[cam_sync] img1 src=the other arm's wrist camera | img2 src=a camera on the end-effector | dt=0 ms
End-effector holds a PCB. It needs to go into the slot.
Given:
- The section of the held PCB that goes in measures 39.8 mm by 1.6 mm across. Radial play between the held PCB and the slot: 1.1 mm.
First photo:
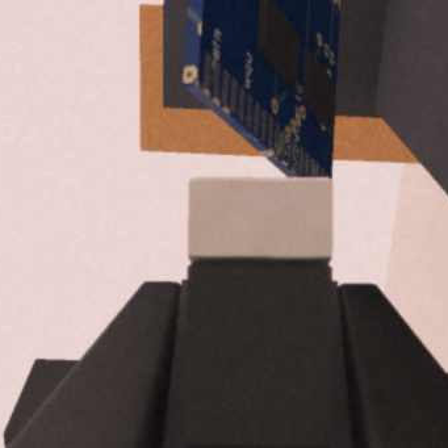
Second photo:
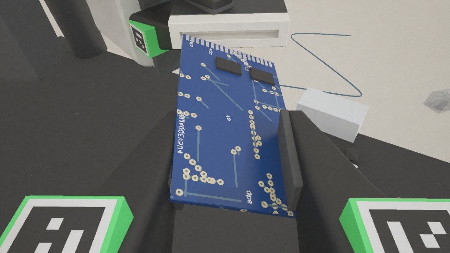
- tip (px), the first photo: (270, 157)
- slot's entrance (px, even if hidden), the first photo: (260, 237)
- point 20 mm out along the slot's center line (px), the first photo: (262, 71)
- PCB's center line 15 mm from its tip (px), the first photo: (277, 37)
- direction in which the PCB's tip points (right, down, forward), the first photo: [-0.06, 0.99, -0.11]
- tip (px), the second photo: (230, 50)
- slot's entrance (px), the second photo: (229, 35)
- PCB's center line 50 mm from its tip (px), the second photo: (240, 149)
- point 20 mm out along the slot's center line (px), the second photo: (229, 62)
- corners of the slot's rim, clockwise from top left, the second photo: (179, 32), (279, 30), (278, 38), (180, 40)
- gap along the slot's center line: 10 mm
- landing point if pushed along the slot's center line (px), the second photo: (229, 37)
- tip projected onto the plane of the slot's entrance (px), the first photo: (269, 238)
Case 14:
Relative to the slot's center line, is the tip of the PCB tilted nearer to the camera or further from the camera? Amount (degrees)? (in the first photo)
nearer, 3°
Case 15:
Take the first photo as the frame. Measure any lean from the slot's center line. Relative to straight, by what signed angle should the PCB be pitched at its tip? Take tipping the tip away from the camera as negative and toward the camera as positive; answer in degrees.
-3°
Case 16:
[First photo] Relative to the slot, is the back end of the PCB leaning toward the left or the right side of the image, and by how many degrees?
Toward the right side, 3 degrees
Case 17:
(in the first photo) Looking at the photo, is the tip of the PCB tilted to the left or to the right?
To the left.
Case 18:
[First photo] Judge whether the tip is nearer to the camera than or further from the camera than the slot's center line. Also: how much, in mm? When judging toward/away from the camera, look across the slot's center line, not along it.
0 mm
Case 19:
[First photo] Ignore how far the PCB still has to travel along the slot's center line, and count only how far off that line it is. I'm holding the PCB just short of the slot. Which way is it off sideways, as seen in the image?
Right.
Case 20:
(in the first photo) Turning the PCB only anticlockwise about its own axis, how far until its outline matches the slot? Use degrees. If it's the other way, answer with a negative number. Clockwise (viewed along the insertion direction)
+24
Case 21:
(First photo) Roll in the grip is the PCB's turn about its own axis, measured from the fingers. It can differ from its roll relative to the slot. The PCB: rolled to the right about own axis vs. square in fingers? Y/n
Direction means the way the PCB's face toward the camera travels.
no
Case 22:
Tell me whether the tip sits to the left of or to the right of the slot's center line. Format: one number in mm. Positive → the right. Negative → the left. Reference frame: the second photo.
0
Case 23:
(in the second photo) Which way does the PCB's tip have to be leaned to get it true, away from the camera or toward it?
Away
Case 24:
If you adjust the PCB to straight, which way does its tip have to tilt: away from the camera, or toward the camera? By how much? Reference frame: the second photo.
Away from the camera, 3 degrees
